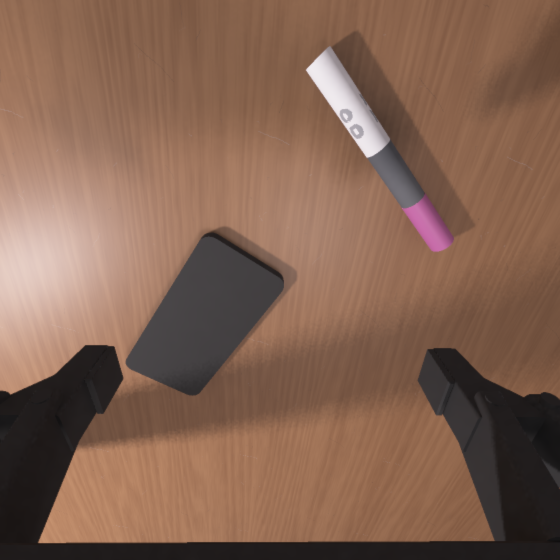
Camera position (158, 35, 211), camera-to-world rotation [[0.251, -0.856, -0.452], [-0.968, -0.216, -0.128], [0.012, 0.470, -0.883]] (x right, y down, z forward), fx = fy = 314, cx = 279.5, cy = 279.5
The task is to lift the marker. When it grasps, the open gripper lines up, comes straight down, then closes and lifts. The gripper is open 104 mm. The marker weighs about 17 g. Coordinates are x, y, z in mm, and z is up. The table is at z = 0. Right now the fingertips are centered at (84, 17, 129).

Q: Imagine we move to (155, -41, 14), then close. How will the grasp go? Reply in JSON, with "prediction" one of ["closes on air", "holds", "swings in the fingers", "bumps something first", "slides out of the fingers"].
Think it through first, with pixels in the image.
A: Open fingertips: (311, 153) and (486, 157)
Their height above the table: 14 mm
Way in: clear.
The fingers overlap it by 2 mm from their tips.
They meet a corner or a slope.
That's too steep for friction to hold.
Answer: {"prediction": "slides out of the fingers"}

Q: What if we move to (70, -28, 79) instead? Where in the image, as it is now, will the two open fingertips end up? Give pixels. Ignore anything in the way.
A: (252, 329) and (449, 331)

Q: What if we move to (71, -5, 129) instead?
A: (180, 398) and (459, 400)

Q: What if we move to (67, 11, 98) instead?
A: (162, 345) and (389, 347)

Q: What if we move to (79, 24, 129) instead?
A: (100, 370) and (398, 372)
